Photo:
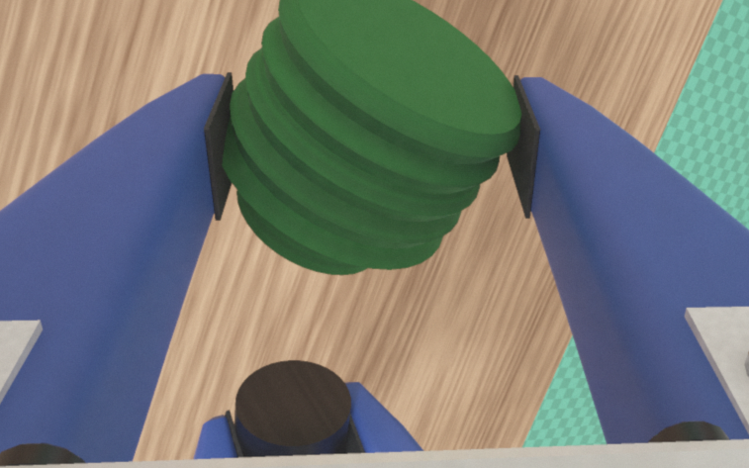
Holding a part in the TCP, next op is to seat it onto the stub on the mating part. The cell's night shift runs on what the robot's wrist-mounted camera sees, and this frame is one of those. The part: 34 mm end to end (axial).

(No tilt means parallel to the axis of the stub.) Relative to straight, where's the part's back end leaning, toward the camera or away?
It's leaning toward the camera.

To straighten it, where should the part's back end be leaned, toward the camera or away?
It should be leaned away from the camera.

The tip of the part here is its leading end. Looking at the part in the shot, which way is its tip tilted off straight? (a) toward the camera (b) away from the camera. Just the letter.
b

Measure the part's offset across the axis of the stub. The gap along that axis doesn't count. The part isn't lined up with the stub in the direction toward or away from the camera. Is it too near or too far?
Too far

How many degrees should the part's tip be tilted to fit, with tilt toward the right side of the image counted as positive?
21.1°

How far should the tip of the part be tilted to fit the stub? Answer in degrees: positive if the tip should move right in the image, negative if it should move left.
+21.1°

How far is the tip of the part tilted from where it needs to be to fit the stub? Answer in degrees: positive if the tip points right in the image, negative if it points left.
-21.1°
